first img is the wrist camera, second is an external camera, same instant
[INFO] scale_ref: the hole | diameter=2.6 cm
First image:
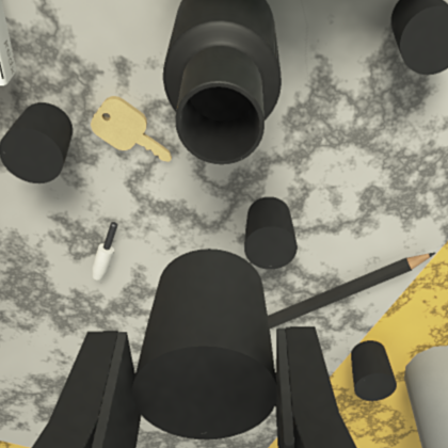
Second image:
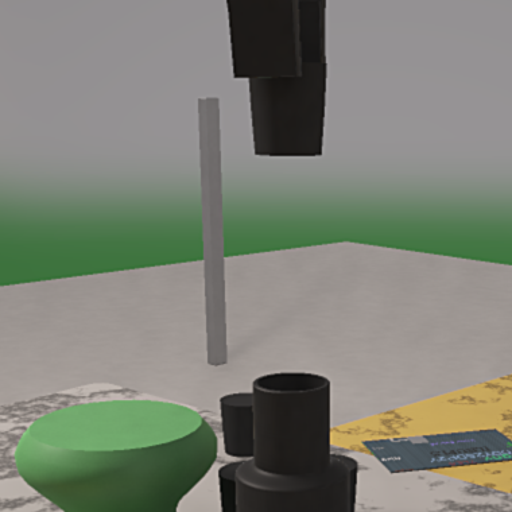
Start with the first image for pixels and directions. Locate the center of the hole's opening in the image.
(220,125)
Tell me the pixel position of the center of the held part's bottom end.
(211,290)
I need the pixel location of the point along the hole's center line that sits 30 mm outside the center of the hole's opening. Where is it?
(217,172)
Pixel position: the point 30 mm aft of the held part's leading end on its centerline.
(205,394)
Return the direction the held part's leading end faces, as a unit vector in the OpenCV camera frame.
[-0.06, -0.66, 0.75]
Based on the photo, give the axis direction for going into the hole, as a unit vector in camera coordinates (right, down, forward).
[-0.06, -0.66, 0.75]
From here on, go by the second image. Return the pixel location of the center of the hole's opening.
(291,381)
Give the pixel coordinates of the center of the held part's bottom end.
(288,154)
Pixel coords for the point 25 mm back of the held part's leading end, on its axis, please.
(287,80)
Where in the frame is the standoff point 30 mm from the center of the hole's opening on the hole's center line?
(290,302)
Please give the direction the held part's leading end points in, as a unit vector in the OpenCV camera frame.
[-0.01, 0.96, 0.28]
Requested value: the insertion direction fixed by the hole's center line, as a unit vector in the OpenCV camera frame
[-0.01, 0.96, 0.28]
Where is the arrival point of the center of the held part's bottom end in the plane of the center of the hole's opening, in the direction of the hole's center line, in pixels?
(291,381)
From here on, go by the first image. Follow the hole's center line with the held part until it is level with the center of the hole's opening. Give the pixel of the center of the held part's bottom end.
(220,125)
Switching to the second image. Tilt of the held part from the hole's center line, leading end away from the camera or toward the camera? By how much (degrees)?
toward, 0.1 degrees
